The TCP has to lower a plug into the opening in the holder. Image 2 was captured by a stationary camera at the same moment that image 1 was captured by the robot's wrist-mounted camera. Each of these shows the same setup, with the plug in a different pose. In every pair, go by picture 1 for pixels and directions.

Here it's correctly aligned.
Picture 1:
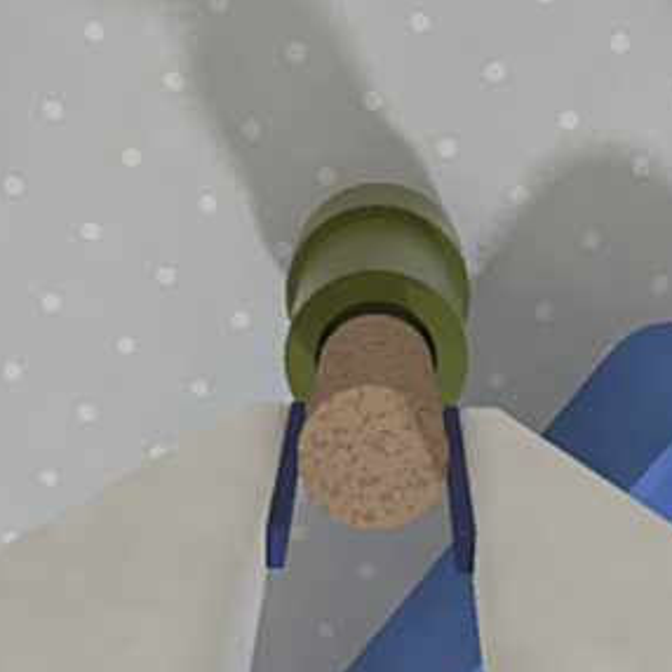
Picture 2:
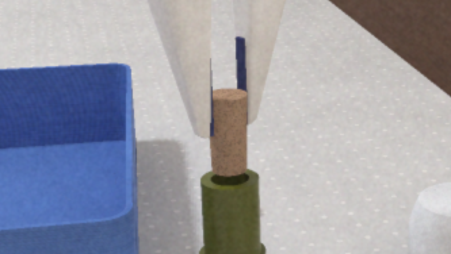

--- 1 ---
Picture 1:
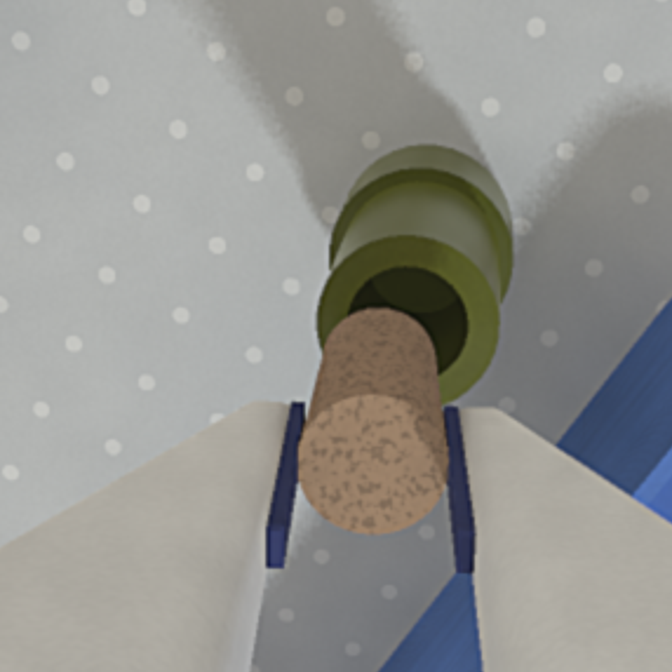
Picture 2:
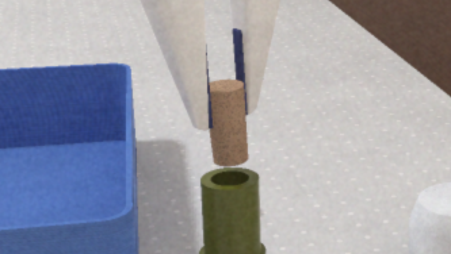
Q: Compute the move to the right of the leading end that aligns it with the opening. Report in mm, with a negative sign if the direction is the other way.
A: 3

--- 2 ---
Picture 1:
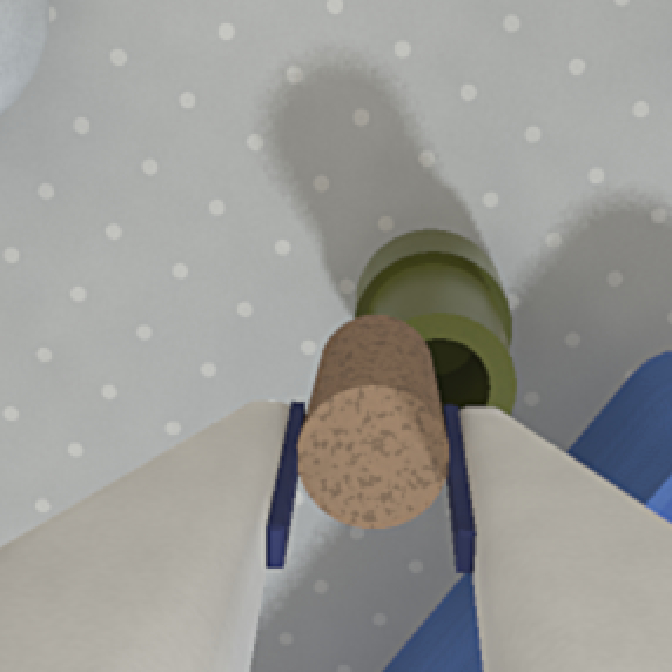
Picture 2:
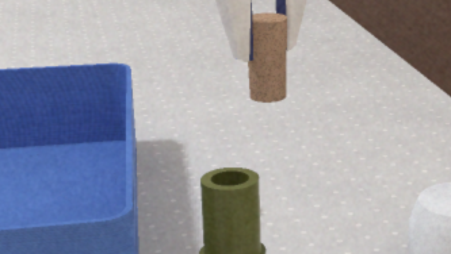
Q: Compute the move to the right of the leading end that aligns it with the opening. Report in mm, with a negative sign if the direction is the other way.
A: 9

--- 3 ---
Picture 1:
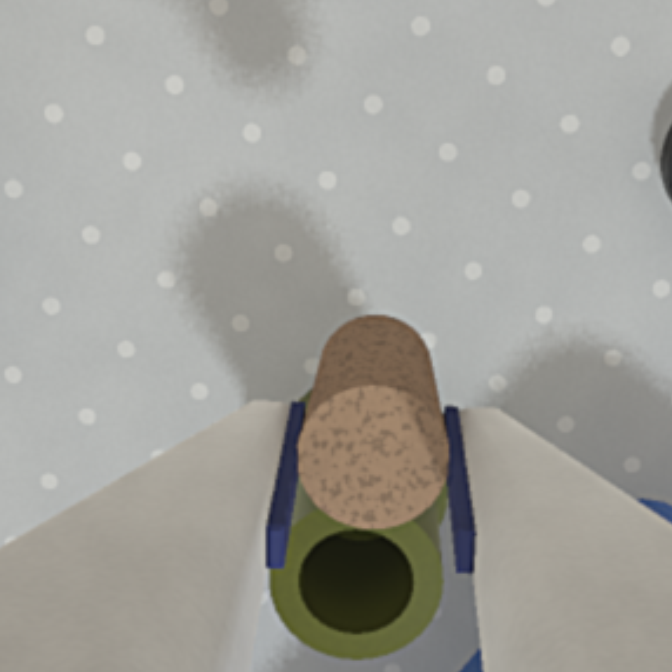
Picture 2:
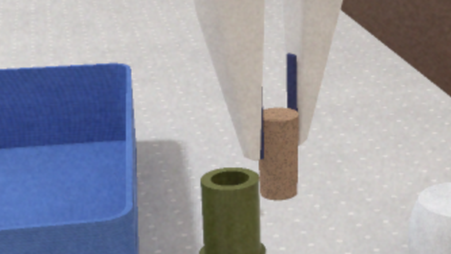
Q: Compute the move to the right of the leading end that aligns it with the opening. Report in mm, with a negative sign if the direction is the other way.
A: -1

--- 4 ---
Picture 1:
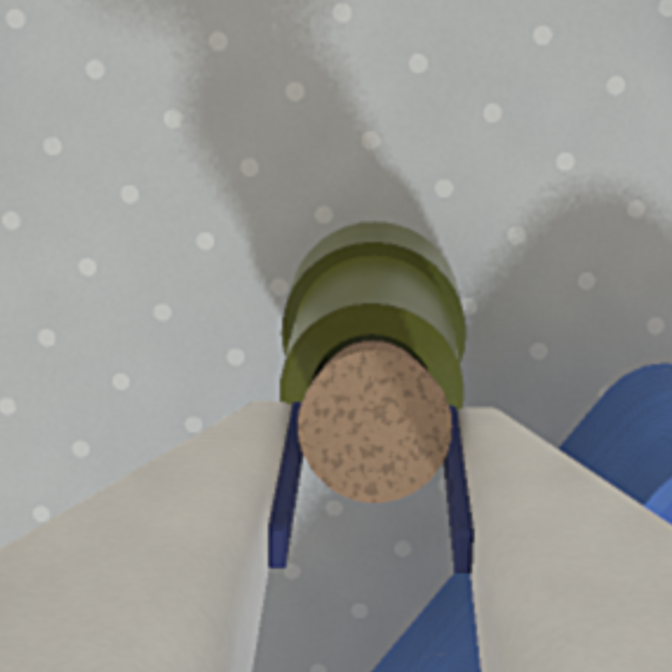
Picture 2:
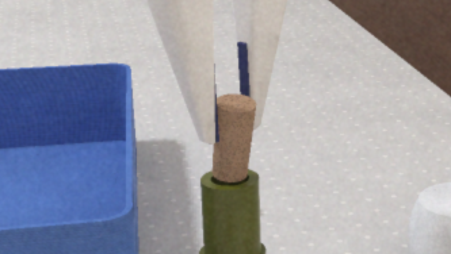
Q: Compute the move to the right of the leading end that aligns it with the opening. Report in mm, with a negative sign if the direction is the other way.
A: 0

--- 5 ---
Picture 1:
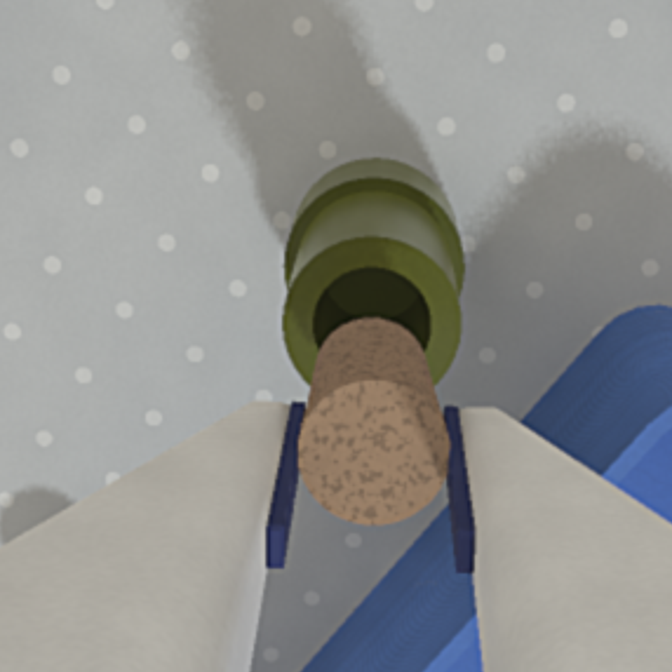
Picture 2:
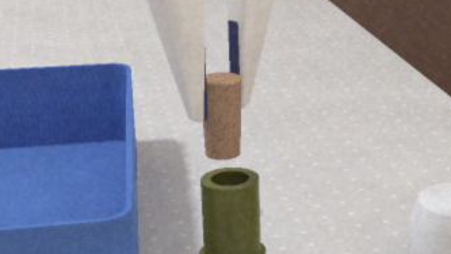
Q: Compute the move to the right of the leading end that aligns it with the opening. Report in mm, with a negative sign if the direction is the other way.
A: 0
